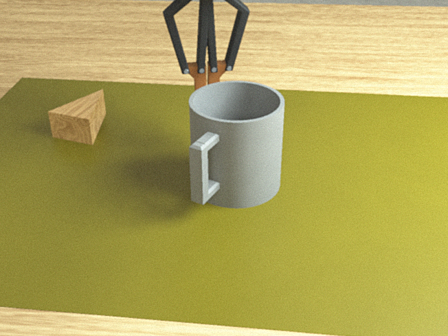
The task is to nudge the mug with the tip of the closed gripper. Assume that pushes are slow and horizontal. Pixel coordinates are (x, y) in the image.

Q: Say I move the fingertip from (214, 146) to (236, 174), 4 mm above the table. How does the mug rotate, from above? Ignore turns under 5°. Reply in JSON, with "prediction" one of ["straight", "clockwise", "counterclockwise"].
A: {"prediction": "clockwise"}
